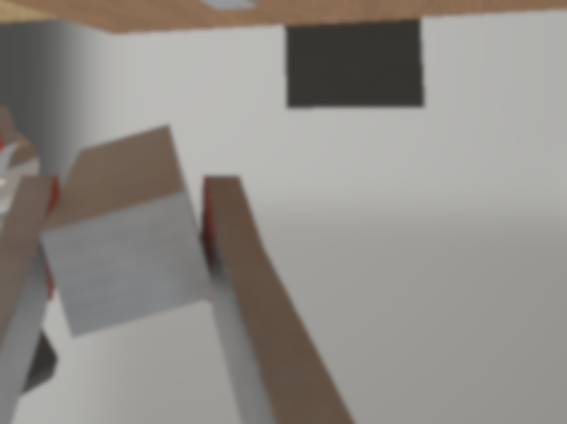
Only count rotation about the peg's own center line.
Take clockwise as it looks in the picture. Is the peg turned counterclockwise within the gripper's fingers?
yes
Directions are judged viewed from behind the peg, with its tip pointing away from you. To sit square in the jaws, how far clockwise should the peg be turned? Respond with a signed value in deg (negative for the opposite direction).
16
